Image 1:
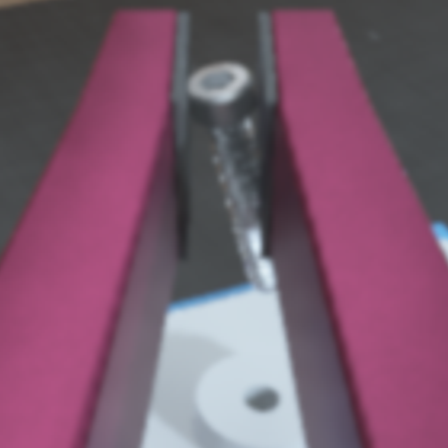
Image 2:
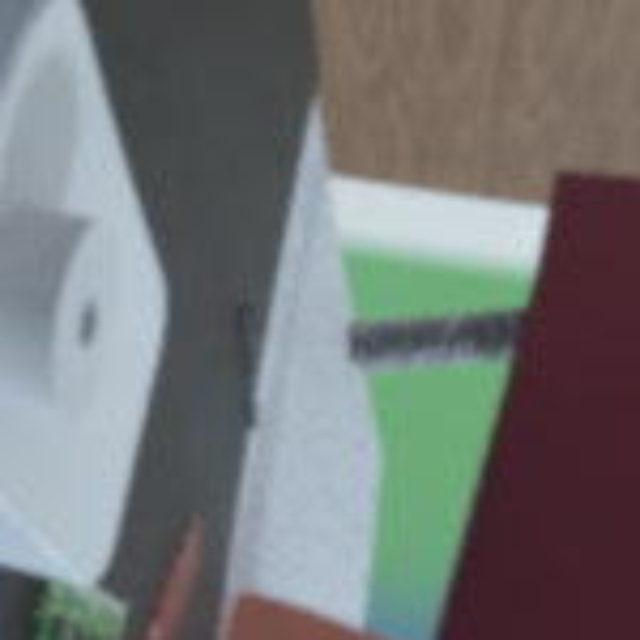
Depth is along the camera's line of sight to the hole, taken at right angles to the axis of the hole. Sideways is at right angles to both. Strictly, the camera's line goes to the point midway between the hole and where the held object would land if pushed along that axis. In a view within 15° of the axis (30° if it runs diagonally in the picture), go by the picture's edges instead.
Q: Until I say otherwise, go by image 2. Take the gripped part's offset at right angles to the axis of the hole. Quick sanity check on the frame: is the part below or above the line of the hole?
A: Above
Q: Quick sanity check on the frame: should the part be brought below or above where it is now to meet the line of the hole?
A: Below
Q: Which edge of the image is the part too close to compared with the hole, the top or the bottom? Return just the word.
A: top
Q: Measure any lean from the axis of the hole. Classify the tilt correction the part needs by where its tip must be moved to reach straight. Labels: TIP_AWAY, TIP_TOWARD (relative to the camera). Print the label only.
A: TIP_TOWARD
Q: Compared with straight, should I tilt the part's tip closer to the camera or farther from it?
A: Closer to the camera.
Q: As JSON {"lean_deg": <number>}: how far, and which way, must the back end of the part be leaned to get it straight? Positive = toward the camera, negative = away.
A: {"lean_deg": -12}
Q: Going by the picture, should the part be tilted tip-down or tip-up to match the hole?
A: tip-up
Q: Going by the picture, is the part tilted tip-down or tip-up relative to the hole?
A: tip-down
